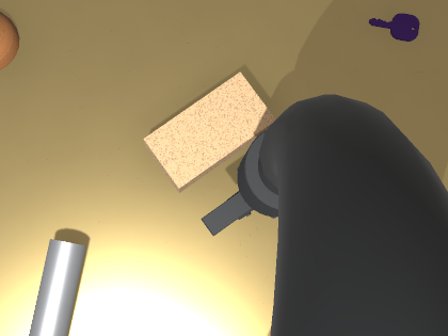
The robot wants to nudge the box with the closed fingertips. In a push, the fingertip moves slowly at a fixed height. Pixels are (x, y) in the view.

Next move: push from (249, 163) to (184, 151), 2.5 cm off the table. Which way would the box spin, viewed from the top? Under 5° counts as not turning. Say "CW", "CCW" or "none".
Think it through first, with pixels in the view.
In the view, it goes mostly left.
The center of mass is at (209, 133).
The push's line passes below the center of mass.
Pushing left, below the center of mass, turns it clockwise.
Answer: CW
